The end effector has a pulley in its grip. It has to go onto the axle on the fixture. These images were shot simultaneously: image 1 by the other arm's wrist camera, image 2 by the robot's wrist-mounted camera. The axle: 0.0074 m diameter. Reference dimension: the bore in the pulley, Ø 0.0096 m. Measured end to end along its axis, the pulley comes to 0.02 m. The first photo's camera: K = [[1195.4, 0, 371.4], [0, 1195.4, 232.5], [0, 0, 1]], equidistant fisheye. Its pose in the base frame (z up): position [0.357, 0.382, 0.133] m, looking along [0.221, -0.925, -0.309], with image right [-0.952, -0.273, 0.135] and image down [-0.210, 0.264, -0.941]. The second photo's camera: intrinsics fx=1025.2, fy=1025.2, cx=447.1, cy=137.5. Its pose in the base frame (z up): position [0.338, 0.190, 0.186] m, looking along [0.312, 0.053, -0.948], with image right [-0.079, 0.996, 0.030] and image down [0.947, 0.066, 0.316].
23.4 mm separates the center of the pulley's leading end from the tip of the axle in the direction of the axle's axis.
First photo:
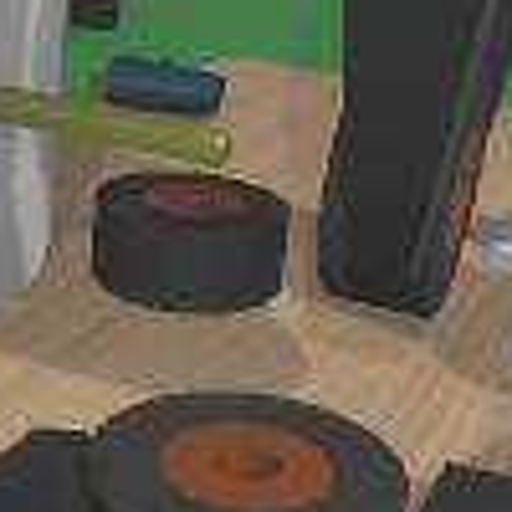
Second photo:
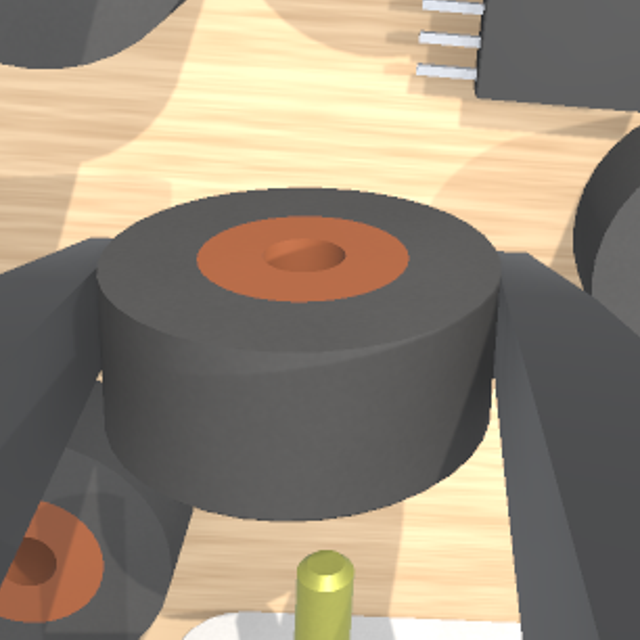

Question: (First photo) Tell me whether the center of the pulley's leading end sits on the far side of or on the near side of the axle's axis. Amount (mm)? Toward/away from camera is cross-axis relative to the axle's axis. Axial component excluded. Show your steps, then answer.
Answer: The first photo: leading end at (355, 170), axle at (228, 149)
The second photo: leading end at (302, 403), axle at (326, 562)
Let g be the gap along the axis, d the offset away from the first photo's camera, and s the offset downward in the first photo
s ≈ -0.9 mm
In the first photo it looks 23.2 mm out along the axis: 0.94 g + 0.35 d = 23.2
In the second photo it looks -3.8 mm across the axis (right is positive): -0.95 d + 0.32 s = -3.8
Solving: g = 23.3 mm, d = 3.7 mm
=> Far side, 3.7 mm
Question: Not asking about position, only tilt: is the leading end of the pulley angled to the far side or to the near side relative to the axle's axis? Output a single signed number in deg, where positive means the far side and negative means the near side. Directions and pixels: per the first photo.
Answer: -2
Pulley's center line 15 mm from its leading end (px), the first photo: (436, 188)
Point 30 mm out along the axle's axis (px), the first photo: (385, 182)
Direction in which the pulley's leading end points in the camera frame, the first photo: [-0.96, -0.22, 0.19]
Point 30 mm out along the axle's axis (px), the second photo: (336, 357)
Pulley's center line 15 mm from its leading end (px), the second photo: (303, 291)
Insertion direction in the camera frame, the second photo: [-0.08, 0.95, 0.31]
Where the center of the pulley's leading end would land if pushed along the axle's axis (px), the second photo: (296, 560)
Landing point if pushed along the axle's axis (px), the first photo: (235, 145)
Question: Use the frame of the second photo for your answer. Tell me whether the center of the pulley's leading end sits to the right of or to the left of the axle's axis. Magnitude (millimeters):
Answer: Left, 3.8 mm
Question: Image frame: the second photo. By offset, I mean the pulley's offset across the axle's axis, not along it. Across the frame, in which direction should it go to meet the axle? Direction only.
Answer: right
